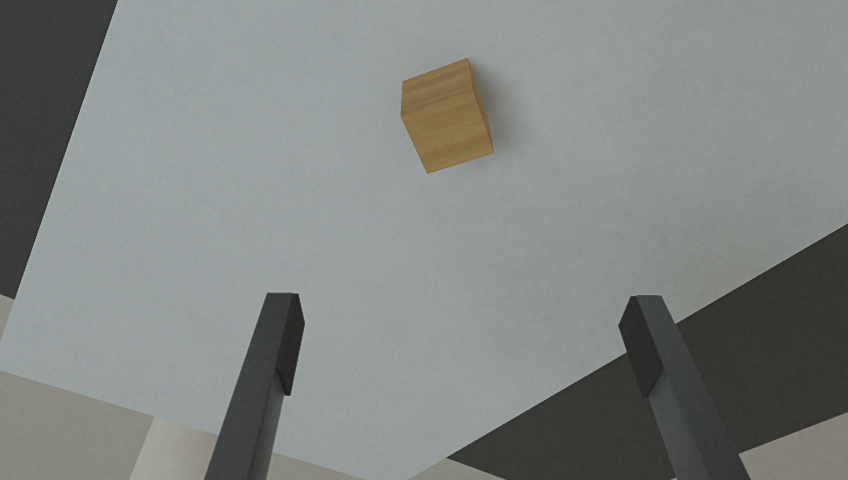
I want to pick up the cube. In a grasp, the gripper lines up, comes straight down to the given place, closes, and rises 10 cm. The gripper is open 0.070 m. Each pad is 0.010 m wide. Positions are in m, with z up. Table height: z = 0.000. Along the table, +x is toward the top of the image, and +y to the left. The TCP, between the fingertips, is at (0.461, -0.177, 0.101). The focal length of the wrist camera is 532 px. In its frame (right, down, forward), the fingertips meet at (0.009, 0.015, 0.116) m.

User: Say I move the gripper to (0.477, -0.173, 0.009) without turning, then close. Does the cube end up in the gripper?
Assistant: No.

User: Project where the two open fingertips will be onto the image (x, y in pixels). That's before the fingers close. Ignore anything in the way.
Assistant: (328, 54) and (544, 57)

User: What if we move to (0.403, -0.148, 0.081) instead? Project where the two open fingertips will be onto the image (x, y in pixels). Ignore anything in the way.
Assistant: (249, 377) and (468, 378)

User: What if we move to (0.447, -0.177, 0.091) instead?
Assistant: (318, 313) and (597, 315)
